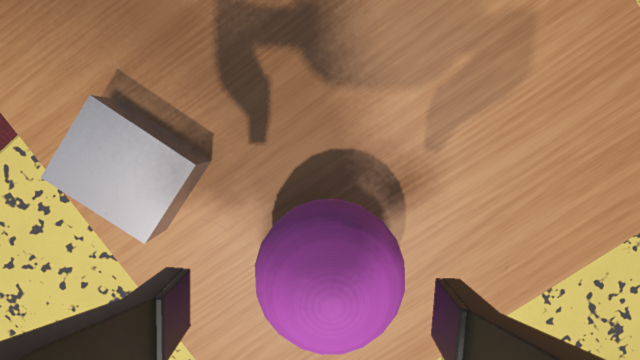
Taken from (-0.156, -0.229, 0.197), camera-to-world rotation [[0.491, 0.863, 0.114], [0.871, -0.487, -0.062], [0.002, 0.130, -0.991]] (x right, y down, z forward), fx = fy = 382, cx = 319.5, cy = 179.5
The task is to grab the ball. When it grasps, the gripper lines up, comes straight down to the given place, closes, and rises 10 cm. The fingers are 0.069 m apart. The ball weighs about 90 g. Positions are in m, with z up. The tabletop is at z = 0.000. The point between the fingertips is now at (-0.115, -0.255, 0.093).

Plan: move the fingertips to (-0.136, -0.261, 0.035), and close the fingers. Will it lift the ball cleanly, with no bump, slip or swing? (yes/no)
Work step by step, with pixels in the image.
Open fingertips: (198, 204) and (358, 211)
Their height above the table: 0.035 m
Way in: a finger hits the ball at (364, 242).
Answer: no

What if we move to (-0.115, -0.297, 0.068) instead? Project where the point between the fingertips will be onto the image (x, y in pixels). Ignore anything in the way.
(211, 325)

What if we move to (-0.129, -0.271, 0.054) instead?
(258, 245)

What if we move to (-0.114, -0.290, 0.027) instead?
(250, 274)
